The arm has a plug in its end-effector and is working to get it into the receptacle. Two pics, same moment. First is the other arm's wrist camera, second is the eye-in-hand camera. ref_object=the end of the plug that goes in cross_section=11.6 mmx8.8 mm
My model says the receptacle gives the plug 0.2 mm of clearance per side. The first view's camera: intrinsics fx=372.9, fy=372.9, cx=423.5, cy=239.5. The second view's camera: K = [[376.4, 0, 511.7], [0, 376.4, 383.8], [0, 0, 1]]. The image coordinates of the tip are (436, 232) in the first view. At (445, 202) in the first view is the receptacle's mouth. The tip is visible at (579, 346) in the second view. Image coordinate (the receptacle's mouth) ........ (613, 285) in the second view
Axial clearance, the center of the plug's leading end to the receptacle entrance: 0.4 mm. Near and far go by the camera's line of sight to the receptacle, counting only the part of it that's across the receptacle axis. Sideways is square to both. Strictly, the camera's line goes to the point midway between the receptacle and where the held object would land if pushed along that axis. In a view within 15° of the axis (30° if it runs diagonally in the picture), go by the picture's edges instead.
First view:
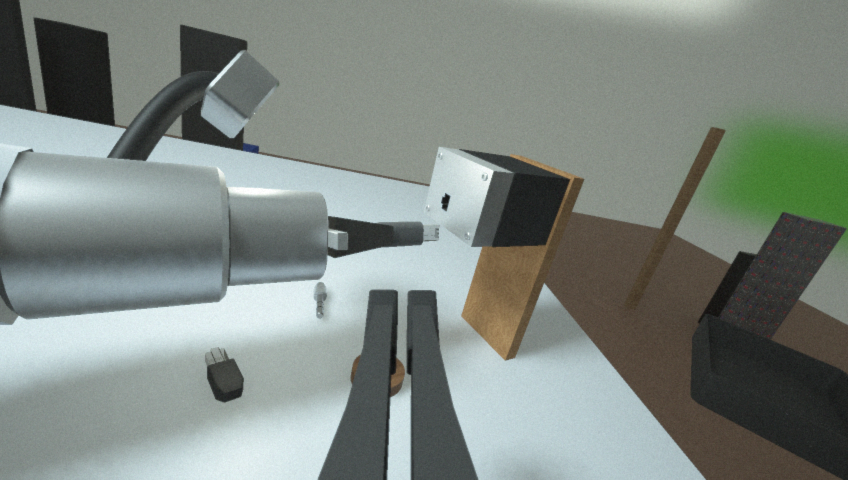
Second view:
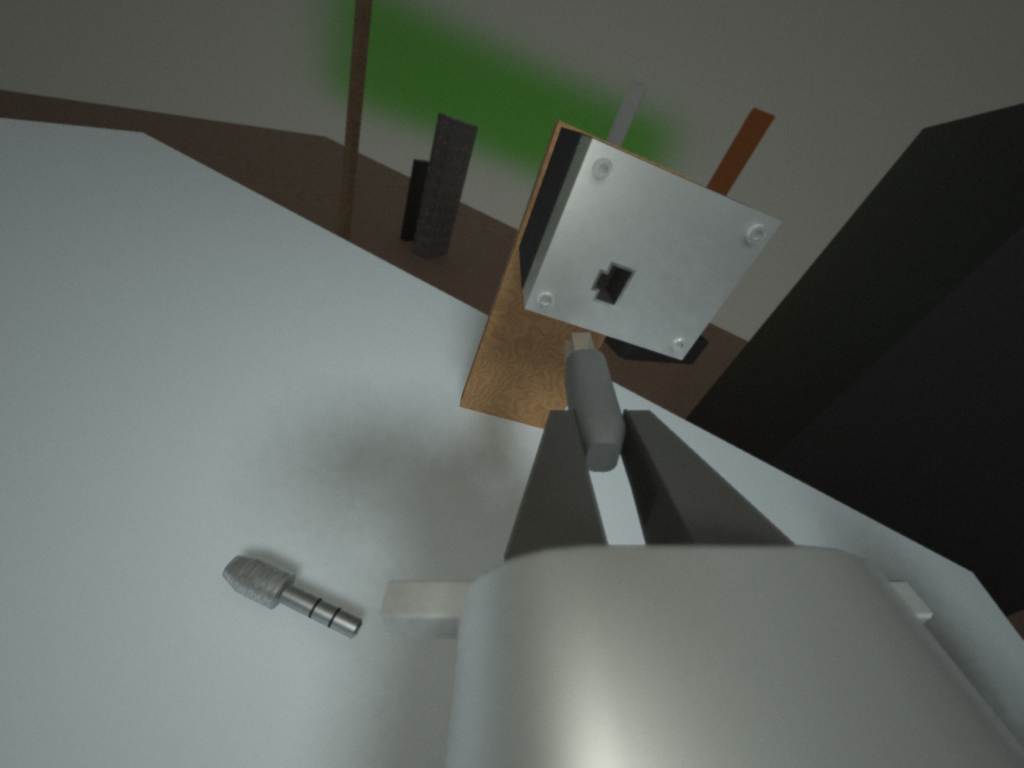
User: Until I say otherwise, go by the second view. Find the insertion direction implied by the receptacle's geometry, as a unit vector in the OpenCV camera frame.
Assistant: [0.00, -0.59, 0.81]
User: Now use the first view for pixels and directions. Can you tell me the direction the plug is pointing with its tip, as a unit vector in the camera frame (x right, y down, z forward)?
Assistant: [0.86, -0.05, 0.51]
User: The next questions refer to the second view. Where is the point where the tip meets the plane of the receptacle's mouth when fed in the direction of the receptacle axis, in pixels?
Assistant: (578, 345)
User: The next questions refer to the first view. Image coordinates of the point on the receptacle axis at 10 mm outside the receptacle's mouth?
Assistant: (434, 201)
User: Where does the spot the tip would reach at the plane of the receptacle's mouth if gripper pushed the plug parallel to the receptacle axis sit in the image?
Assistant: (437, 232)
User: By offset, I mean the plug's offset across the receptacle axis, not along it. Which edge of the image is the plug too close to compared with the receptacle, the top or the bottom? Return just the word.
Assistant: bottom
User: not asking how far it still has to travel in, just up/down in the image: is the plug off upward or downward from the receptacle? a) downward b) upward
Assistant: a
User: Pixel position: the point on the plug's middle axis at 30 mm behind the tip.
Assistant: (401, 234)
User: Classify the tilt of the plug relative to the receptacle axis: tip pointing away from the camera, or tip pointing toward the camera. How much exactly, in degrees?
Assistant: toward, 2 deg
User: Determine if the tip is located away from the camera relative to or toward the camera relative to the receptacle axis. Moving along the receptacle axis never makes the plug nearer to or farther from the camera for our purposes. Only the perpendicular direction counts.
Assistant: away
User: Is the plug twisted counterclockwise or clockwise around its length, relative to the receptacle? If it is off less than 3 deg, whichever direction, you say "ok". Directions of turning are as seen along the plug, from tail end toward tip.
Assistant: counterclockwise
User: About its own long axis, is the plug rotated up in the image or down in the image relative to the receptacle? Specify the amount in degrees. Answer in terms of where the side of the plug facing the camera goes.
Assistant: up, 19 deg
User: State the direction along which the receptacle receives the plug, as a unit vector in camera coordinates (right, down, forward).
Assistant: [0.84, -0.02, 0.54]
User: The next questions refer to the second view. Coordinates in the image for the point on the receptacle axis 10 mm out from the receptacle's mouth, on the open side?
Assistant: (620, 297)
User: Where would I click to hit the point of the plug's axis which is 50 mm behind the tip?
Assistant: (600, 448)
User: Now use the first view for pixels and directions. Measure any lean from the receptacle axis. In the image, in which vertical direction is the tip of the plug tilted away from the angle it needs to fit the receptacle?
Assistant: Up
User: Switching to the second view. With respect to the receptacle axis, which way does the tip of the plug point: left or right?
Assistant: right
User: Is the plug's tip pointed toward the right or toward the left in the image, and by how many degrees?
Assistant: Toward the right, 3°
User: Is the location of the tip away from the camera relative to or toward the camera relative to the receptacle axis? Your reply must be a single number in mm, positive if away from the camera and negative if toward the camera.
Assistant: 16.0
